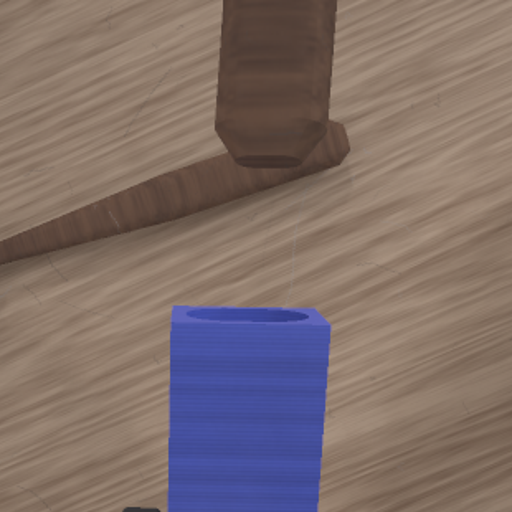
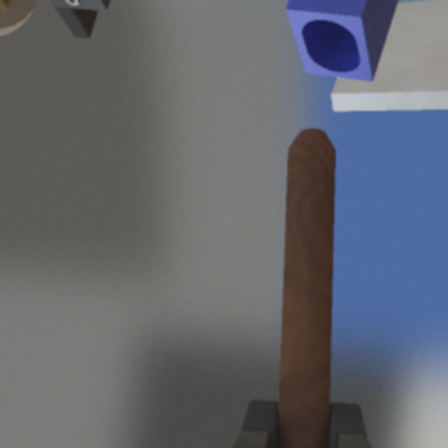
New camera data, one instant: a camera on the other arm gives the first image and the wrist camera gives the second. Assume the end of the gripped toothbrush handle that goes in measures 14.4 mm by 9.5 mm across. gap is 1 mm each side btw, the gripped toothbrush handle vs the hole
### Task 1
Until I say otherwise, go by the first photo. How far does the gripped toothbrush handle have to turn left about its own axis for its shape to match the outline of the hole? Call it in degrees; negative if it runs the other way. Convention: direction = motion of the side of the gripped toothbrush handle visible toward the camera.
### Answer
-12
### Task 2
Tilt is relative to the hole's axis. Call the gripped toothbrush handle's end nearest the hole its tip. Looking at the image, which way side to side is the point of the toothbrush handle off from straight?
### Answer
Left
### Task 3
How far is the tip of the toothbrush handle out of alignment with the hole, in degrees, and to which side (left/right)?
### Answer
2 degrees, left
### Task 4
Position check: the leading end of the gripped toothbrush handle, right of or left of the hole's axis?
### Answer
right
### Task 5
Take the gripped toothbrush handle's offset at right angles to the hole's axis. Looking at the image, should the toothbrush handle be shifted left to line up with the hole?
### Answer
Yes
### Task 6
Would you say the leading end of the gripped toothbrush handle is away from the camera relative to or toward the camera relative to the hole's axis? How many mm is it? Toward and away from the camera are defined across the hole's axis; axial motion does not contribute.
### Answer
away, 2 mm
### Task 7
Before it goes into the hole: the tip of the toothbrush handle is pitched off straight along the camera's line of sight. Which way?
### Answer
Toward the lens
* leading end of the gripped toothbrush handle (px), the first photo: (268, 161)
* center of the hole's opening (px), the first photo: (247, 314)
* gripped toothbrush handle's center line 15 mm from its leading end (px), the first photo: (276, 41)
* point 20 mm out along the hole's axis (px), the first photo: (253, 155)
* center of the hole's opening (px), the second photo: (331, 47)
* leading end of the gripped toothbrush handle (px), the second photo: (312, 138)
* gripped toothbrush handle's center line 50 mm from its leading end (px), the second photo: (305, 383)
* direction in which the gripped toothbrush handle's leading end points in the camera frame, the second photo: [0.04, -0.99, 0.16]
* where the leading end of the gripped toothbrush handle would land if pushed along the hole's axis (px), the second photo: (339, 54)
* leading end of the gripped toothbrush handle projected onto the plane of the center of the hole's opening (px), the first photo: (260, 313)
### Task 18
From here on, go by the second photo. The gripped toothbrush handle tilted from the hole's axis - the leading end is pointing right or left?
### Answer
left
